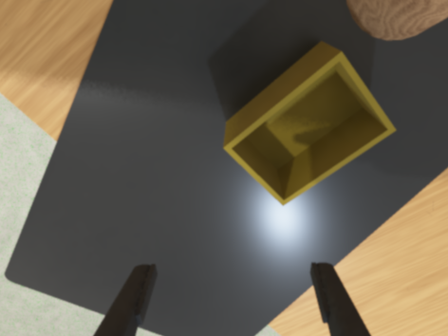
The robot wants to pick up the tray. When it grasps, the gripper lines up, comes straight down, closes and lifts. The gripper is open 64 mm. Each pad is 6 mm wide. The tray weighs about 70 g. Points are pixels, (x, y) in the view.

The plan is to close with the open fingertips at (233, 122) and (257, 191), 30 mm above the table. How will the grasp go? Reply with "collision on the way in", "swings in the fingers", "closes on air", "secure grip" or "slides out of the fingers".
slides out of the fingers
